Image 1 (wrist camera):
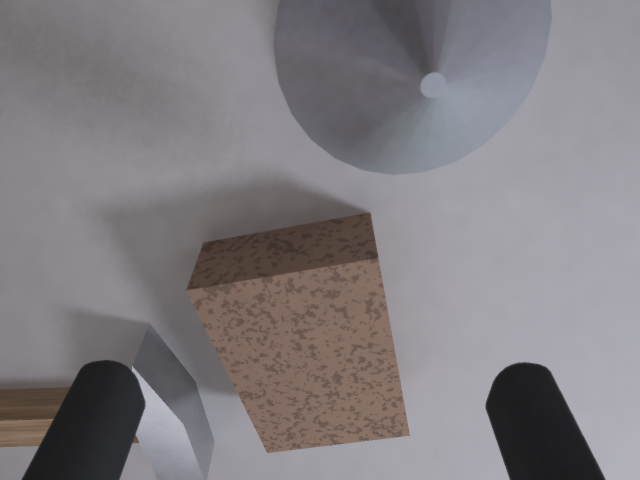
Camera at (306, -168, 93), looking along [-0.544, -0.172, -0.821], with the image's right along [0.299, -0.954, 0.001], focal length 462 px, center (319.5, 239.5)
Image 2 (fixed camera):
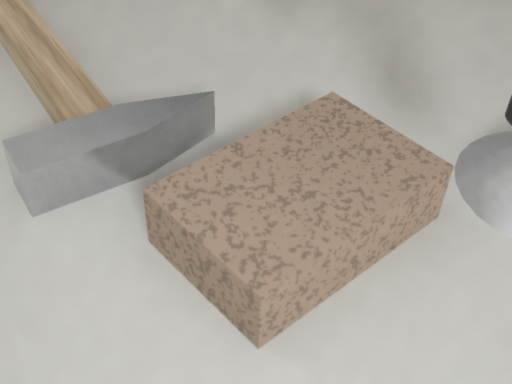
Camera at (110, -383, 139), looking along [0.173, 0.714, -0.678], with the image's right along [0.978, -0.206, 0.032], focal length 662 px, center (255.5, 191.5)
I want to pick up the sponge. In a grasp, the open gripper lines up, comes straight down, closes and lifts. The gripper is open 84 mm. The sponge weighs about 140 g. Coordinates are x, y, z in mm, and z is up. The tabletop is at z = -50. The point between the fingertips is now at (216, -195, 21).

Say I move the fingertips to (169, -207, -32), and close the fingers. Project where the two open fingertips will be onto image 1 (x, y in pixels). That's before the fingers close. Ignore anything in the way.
(205, 354) and (415, 356)

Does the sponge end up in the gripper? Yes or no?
Yes

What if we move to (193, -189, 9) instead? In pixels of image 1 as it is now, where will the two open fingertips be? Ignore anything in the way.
(127, 396) and (416, 397)

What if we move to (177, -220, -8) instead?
(231, 398) and (469, 399)
